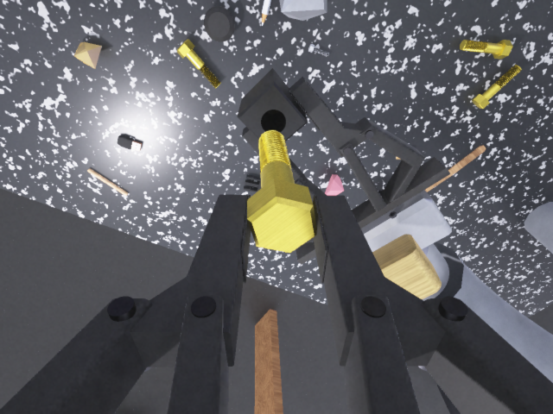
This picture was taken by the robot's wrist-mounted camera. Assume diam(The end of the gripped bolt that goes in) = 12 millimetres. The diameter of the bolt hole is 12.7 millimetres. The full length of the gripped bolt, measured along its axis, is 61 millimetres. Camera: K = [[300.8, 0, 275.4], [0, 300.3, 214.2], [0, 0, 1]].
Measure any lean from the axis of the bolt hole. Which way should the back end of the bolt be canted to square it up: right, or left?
It should be canted left.
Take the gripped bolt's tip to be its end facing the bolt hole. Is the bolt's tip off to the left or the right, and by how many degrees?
The left, 2.3°
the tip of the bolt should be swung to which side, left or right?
right
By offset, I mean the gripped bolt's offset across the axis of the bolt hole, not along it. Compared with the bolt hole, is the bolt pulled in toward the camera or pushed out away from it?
Pushed out
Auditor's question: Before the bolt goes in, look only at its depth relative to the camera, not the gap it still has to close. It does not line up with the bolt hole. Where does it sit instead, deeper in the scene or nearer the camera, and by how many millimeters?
Deeper in the scene, 1.3 mm
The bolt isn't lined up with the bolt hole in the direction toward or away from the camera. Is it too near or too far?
Too far
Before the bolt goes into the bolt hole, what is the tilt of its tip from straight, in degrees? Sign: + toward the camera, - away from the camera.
+2.0°
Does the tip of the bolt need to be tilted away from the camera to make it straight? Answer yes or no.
yes
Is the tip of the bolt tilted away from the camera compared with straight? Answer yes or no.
no
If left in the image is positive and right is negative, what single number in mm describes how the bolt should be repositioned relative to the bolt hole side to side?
-1.2 mm
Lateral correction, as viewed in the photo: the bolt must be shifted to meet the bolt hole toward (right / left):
Right
